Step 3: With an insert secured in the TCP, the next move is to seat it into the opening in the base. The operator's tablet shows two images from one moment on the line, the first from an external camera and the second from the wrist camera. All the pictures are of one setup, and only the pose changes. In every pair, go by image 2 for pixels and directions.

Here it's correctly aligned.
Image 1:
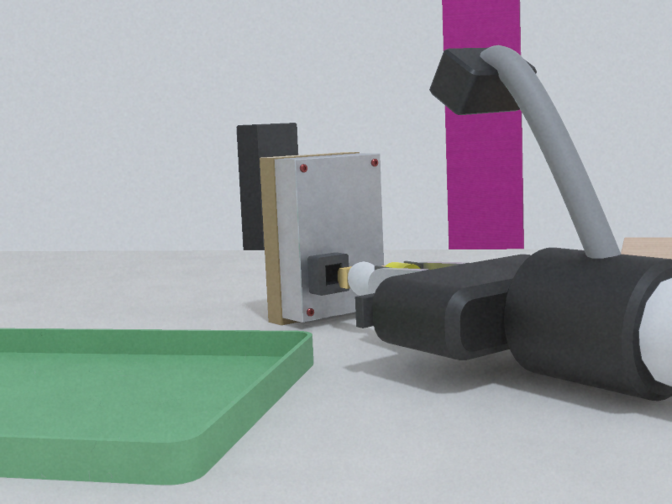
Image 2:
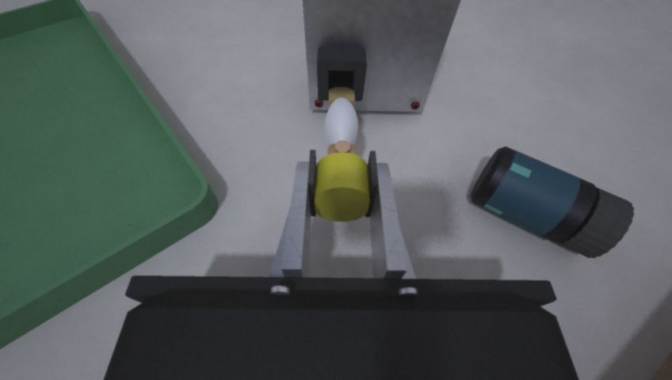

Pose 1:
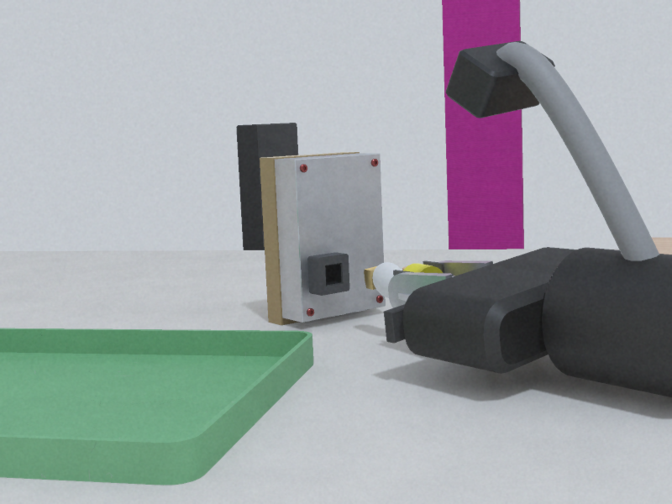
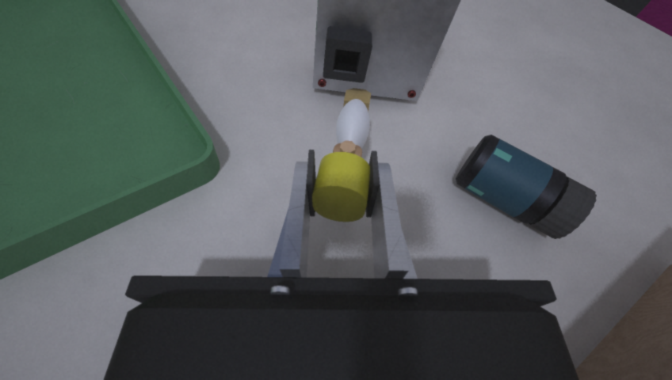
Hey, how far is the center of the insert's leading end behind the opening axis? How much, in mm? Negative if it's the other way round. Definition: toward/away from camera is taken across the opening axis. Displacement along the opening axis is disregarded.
-0.1
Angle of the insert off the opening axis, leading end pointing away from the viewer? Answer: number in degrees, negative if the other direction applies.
1
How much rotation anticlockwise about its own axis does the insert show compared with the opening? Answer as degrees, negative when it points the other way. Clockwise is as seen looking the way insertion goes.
5
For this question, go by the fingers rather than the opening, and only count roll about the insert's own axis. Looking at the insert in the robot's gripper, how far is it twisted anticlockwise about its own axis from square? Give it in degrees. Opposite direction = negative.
0
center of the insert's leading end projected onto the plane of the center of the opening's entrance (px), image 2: [359, 62]
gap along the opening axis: 24.0 mm

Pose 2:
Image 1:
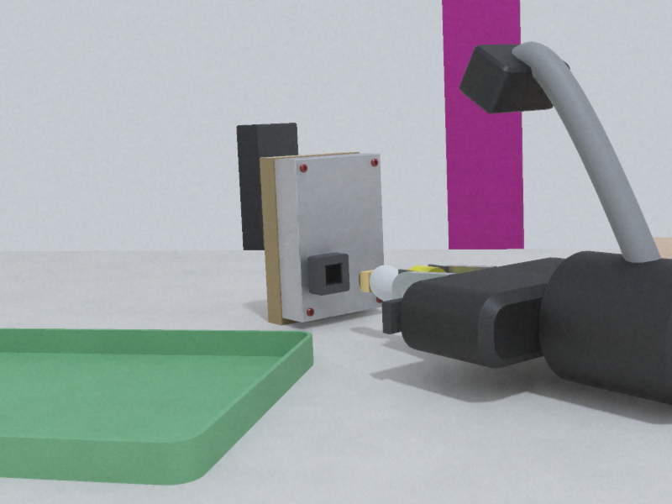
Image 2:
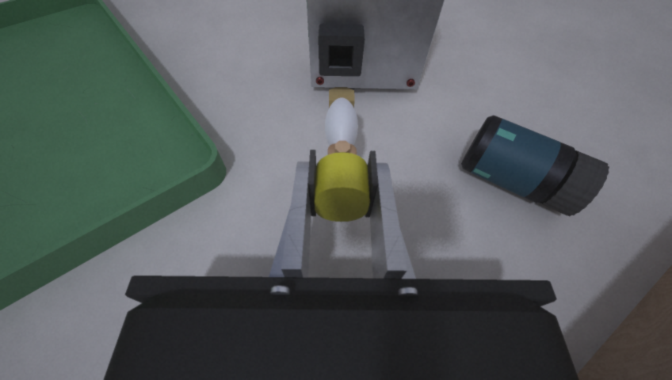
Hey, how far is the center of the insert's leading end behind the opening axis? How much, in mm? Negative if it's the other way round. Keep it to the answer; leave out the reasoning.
0.0
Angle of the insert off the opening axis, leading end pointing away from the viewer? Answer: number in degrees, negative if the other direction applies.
0
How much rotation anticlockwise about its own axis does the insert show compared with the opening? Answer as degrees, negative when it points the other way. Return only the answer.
0
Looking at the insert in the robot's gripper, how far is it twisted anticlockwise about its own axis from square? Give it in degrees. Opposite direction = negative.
0
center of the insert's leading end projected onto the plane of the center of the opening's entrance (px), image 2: [340, 57]
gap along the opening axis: 26.6 mm
